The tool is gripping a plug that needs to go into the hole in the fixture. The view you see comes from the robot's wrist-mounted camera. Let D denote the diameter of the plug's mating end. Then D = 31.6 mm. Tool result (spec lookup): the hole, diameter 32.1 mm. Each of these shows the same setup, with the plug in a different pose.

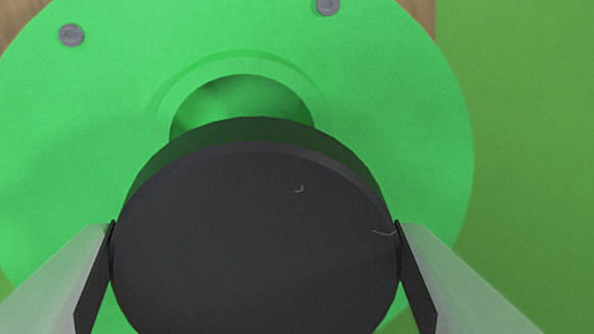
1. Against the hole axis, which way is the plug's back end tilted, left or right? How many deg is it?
2° left
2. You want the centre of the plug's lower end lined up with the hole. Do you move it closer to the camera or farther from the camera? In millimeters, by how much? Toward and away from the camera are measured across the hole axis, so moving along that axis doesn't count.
1.6 mm closer

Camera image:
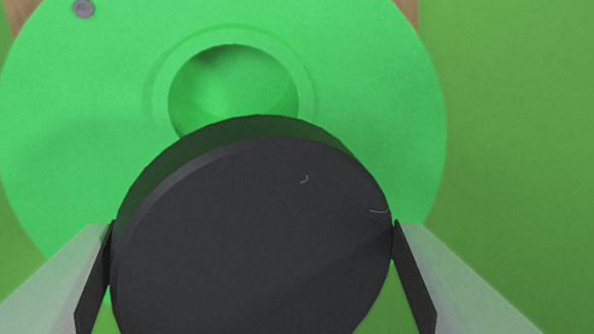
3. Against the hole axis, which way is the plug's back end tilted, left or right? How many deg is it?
14° right
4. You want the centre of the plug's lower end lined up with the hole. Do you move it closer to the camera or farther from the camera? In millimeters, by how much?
4.0 mm closer
